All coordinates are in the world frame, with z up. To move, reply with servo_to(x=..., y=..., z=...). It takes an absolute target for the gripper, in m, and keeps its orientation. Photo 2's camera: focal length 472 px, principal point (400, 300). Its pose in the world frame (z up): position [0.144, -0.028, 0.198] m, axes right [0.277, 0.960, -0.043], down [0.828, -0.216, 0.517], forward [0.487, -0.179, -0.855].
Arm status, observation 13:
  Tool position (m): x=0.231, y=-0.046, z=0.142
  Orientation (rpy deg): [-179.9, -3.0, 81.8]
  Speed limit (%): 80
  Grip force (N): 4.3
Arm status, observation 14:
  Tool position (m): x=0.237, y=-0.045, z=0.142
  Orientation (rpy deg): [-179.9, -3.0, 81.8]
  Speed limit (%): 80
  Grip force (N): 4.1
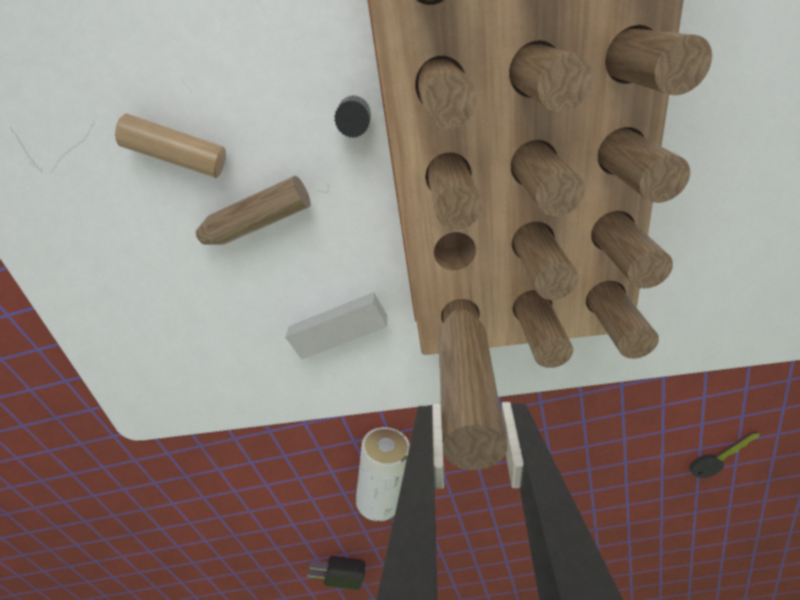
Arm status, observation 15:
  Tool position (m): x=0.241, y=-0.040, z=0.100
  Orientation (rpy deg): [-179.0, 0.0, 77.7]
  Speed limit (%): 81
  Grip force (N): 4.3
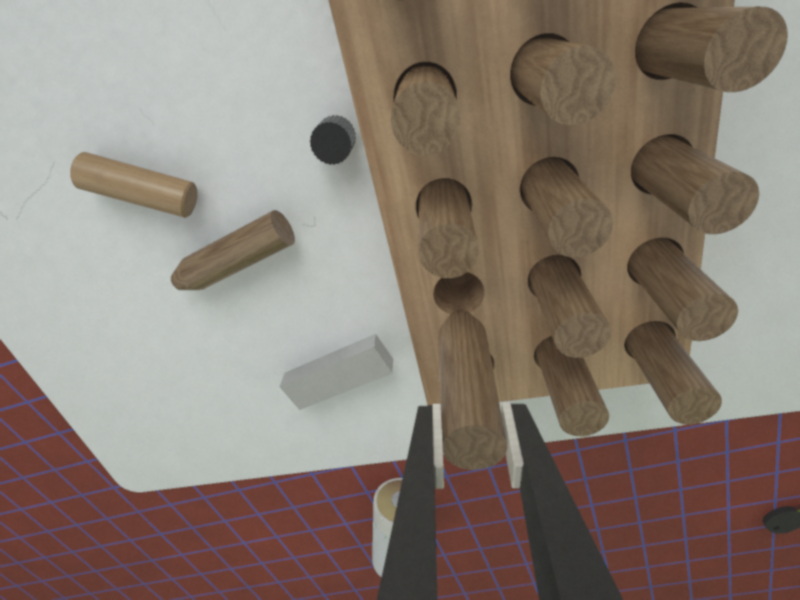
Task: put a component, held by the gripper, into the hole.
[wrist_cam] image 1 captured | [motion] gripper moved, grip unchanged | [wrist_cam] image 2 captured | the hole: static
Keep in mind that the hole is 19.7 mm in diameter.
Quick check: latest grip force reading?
4.3 N
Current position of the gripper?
x=0.241, y=-0.040, z=0.100
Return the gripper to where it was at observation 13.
servo_to(x=0.231, y=-0.046, z=0.142)
